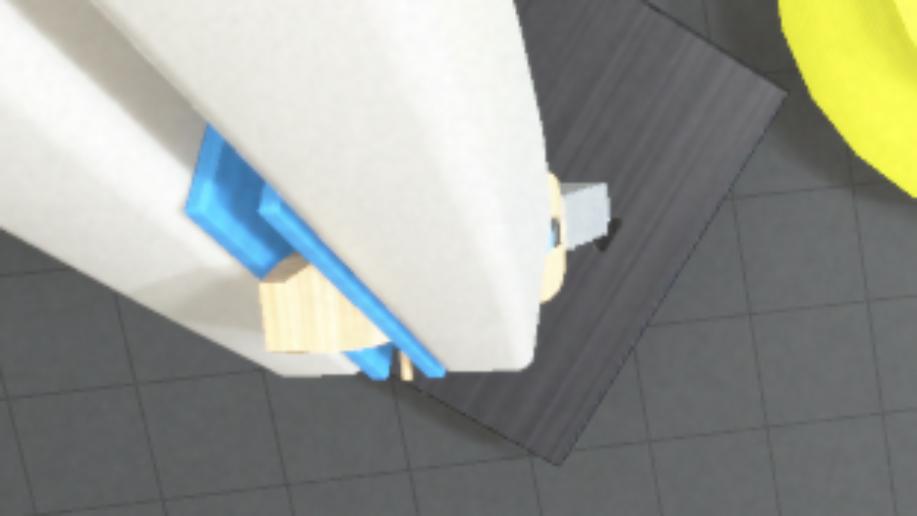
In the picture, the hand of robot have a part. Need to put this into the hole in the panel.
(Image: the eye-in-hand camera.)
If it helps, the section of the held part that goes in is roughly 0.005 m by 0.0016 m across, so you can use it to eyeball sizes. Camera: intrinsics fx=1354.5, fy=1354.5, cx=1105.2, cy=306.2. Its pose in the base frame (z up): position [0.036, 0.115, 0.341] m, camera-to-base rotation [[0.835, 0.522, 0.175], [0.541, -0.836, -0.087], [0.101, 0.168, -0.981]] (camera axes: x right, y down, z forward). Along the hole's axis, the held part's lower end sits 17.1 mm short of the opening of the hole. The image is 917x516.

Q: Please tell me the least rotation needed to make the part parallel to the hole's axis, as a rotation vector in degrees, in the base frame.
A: [0, 0, 0]
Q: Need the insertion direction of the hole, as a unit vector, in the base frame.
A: [0.00, 0.00, -1.00]
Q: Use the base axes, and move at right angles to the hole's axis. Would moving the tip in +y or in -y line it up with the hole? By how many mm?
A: -y, 7.4 mm
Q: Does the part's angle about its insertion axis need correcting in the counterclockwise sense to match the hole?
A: No.
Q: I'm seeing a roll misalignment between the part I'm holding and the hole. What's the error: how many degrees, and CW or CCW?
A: 33° CCW
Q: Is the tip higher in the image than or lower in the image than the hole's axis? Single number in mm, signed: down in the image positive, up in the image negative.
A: -6.0
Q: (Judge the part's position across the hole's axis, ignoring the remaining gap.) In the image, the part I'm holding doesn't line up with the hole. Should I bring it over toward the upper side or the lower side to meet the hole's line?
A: lower
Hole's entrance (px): [605, 233]
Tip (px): [602, 202]
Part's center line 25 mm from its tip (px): [544, 222]
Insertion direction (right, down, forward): [-0.10, -0.17, 0.98]
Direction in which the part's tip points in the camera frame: [-0.10, -0.17, 0.98]
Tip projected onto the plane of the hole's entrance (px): [633, 191]
